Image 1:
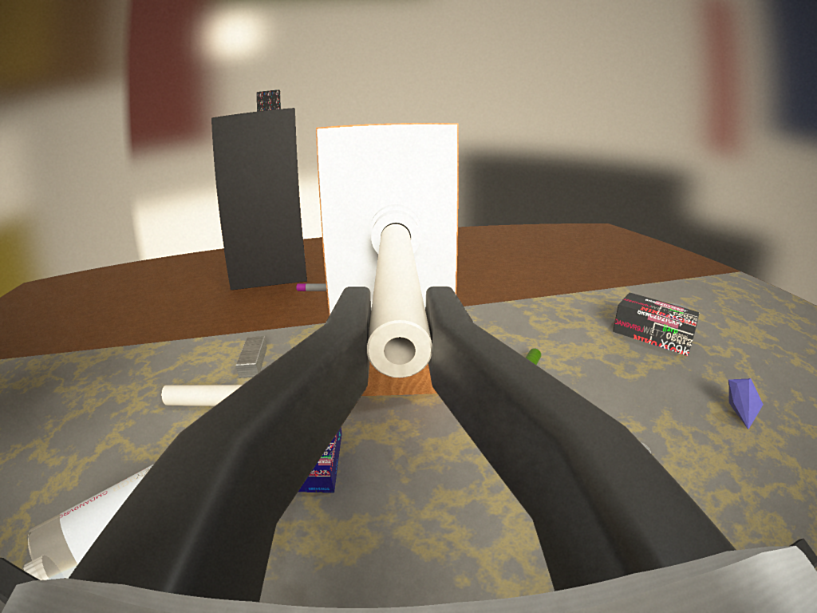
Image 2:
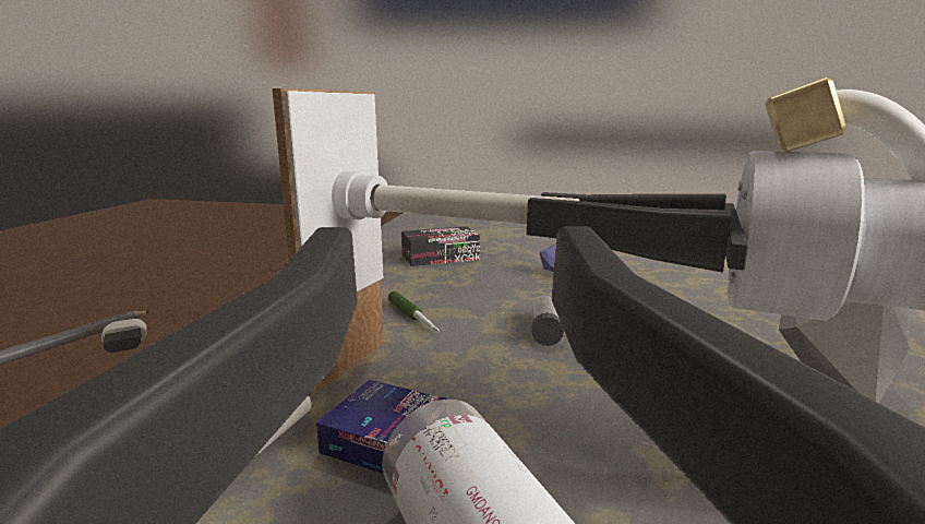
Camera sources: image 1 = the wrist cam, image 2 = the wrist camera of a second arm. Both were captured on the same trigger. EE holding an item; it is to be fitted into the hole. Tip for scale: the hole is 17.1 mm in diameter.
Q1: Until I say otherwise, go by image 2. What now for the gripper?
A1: It's lined up and straight, so push it straight in.
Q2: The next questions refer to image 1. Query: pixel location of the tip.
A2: (395, 238)
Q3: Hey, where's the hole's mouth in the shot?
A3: (395, 237)
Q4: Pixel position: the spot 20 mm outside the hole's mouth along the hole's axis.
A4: (396, 246)
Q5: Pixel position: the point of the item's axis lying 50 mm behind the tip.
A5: (396, 264)
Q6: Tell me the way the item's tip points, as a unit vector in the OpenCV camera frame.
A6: [-0.04, -0.38, 0.92]
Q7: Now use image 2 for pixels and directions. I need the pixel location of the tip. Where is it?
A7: (381, 197)
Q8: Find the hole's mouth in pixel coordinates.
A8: (377, 197)
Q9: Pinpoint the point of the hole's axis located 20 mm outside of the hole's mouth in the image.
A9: (404, 199)
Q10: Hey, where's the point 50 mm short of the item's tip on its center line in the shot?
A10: (452, 203)
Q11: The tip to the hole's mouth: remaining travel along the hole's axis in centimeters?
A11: 0.3 cm
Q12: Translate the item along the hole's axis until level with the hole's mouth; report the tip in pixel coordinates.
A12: (377, 197)
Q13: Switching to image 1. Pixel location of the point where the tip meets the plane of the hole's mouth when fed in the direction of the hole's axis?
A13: (395, 237)
